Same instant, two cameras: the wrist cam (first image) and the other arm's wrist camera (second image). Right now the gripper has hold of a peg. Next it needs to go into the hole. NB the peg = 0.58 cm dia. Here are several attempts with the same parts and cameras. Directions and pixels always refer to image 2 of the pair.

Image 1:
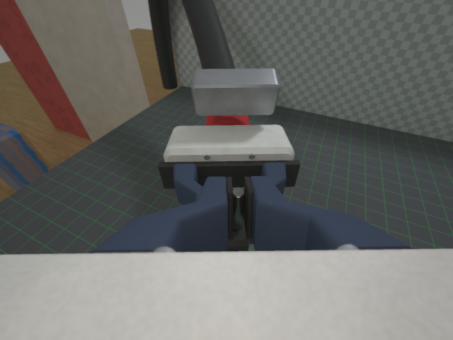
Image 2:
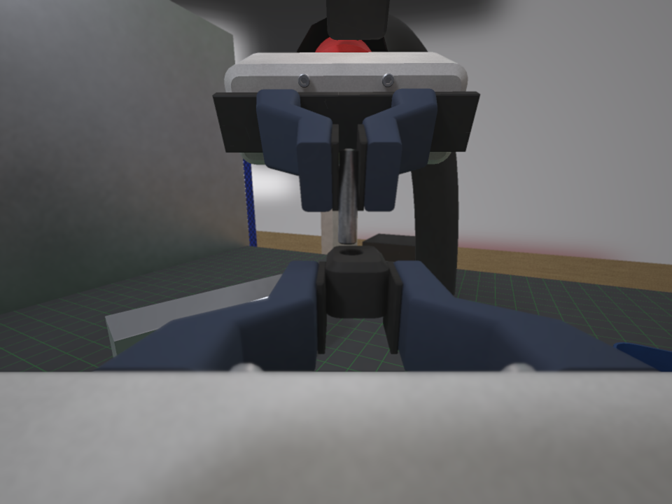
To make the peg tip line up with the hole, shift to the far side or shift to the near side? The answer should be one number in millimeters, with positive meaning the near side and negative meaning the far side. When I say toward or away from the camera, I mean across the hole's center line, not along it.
1.6
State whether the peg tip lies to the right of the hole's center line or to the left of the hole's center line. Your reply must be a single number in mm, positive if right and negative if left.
-1.4
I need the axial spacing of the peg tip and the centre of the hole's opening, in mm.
2.5 mm

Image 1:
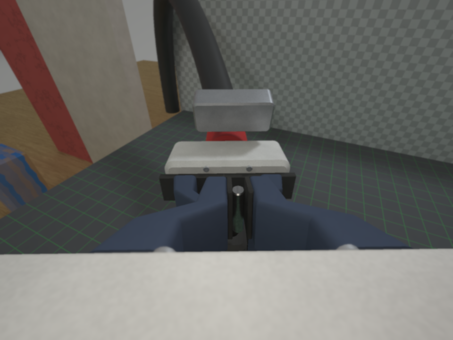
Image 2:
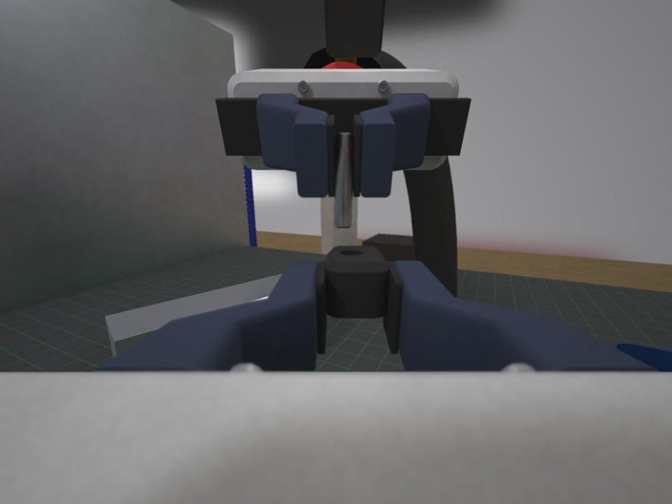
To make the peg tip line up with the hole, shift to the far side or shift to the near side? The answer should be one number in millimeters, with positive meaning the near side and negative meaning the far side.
3.9
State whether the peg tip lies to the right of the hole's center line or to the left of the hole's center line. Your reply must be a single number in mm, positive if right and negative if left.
-2.9
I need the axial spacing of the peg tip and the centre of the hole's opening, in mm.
7.2 mm

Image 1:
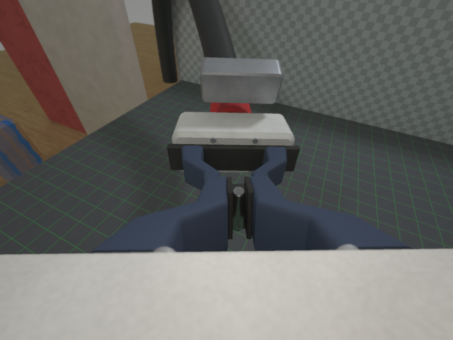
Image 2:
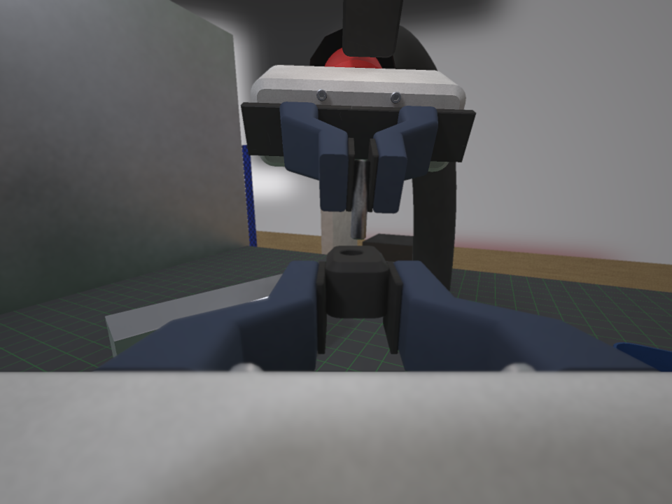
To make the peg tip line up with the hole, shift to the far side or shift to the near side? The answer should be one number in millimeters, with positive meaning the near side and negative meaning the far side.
20.1
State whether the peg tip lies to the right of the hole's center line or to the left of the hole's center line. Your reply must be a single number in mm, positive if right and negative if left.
2.2
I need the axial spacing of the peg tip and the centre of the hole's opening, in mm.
0.2 mm
